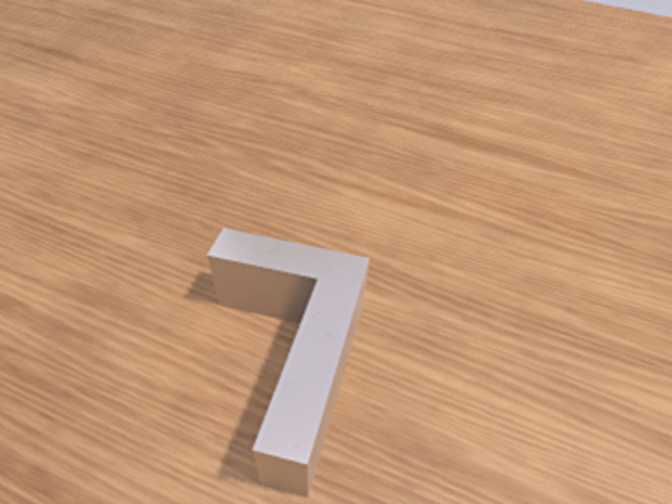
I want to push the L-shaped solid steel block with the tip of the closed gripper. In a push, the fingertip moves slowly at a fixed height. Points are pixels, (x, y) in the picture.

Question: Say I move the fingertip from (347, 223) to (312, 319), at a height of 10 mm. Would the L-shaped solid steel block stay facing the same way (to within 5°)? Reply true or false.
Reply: true
